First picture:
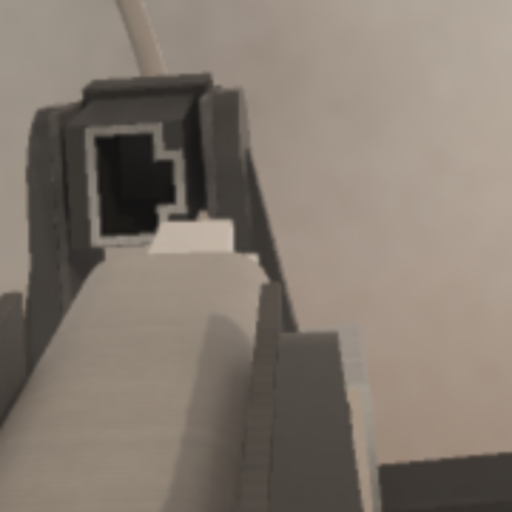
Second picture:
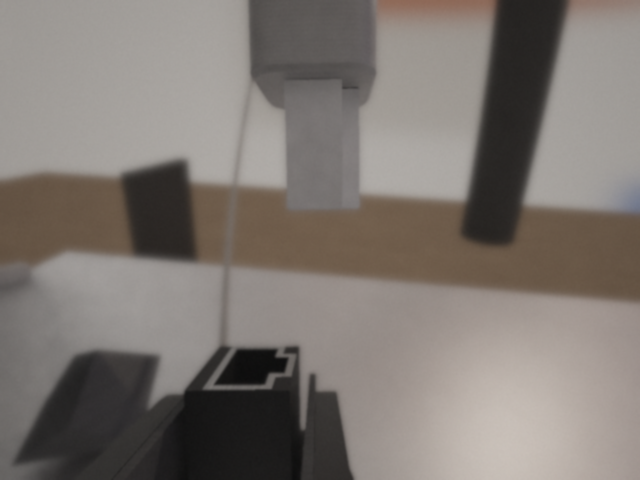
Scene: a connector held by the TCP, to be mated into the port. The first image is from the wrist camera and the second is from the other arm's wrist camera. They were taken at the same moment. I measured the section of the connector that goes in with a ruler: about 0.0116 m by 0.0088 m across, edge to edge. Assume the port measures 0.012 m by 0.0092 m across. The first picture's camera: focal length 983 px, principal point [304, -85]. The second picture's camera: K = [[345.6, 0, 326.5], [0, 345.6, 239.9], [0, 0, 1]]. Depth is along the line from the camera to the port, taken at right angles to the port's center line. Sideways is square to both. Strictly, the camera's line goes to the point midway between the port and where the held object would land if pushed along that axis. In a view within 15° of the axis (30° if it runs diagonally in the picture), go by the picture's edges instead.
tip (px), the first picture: [199, 282]
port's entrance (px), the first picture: [126, 184]
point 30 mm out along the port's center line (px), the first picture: [65, 281]
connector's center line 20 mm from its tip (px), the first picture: [171, 385]
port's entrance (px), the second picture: [249, 365]
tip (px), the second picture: [317, 209]
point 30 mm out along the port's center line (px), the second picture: [242, 162]
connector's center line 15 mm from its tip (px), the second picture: [316, 94]
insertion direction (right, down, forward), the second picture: [0.01, 1.00, 0.10]
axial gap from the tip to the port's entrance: 23.2 mm
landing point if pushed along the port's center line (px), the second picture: [319, 375]
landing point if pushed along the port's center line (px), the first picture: [219, 207]
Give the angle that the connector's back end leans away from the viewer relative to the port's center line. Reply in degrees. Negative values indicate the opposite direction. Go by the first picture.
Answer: 0
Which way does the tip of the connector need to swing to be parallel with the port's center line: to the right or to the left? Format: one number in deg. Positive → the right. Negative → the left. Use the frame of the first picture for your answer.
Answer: 0
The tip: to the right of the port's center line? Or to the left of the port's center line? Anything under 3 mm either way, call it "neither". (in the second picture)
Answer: right
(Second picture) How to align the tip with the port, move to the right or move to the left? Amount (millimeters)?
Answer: left, 10.1 mm
